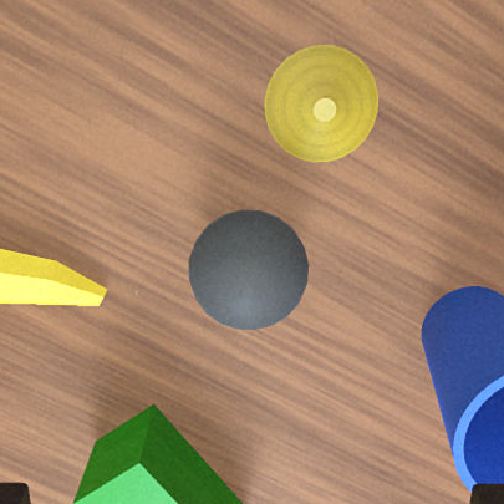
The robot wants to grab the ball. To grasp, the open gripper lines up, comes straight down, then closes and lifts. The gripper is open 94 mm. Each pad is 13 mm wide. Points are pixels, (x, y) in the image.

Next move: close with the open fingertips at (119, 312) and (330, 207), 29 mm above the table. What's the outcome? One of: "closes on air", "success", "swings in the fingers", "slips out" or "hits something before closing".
success
